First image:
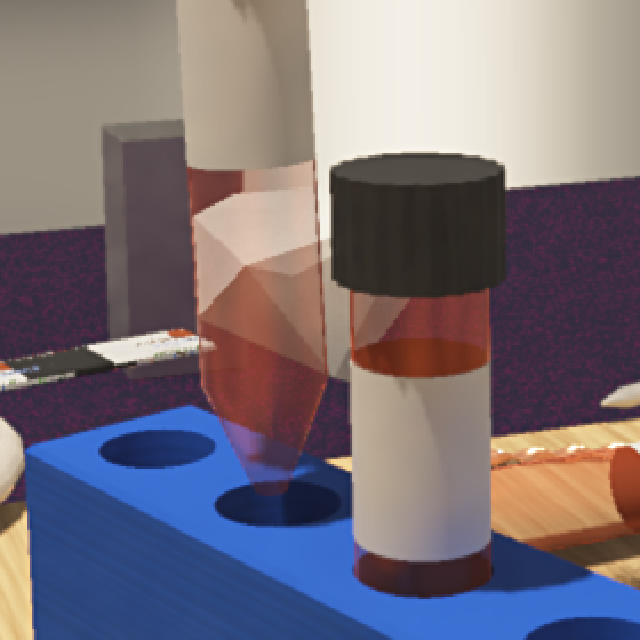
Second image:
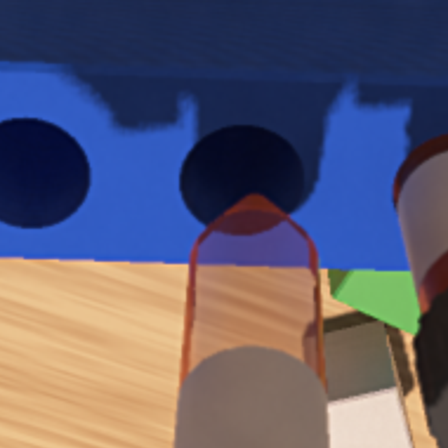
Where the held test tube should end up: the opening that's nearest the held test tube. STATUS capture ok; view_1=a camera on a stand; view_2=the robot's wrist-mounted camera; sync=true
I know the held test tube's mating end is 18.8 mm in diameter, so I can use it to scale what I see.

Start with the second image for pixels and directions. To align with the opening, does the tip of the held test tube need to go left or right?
Left

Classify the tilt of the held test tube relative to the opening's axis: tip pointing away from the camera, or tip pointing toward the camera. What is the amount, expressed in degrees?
0 degrees

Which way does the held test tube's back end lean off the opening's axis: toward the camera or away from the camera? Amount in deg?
0 degrees

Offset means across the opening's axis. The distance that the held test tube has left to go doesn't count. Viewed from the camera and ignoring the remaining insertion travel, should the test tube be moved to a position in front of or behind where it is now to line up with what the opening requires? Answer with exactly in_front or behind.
in_front

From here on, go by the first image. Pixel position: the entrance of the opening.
(278, 503)

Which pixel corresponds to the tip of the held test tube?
(271, 490)

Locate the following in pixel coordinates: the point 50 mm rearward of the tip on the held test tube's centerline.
(251, 160)

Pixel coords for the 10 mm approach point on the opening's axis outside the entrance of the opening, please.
(276, 439)

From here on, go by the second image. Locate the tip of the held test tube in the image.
(254, 207)

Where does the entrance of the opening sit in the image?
(241, 181)

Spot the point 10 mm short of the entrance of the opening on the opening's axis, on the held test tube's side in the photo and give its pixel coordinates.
(243, 213)

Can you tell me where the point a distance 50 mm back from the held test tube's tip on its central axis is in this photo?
(252, 406)

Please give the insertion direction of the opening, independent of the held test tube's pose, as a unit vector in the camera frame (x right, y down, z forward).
[0.02, -0.56, 0.83]

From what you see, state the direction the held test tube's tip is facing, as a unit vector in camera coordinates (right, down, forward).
[0.06, -0.57, 0.82]

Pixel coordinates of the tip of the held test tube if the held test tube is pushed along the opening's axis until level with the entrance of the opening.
(254, 197)

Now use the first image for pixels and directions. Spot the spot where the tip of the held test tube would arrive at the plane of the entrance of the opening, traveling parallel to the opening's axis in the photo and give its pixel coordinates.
(271, 511)

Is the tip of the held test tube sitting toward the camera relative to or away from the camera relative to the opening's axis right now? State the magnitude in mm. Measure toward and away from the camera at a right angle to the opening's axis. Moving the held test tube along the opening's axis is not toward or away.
Toward, 3 mm

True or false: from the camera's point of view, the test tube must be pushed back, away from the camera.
True
